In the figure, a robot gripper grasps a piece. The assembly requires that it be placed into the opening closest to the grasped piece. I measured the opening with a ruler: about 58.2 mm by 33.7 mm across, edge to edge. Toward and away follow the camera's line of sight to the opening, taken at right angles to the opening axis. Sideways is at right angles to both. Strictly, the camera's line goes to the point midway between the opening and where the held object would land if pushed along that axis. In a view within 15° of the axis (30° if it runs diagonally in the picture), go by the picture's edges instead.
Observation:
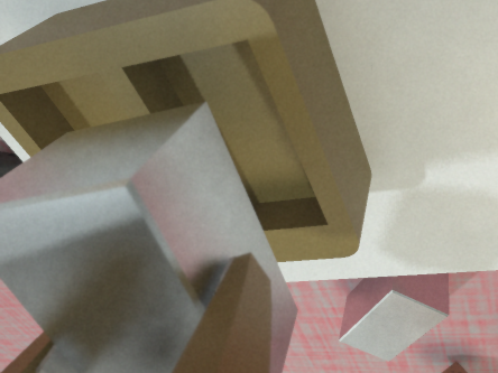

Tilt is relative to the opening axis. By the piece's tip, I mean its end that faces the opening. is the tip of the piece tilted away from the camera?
yes
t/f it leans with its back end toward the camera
true
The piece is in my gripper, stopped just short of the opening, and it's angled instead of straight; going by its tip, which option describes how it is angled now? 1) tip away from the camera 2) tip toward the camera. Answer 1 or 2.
1
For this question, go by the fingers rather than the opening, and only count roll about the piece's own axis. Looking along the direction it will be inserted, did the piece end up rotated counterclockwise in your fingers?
No
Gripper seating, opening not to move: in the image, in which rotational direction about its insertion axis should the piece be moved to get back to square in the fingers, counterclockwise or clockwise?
Counterclockwise
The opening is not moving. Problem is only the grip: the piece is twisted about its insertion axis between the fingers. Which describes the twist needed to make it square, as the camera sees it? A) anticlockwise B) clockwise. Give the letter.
A
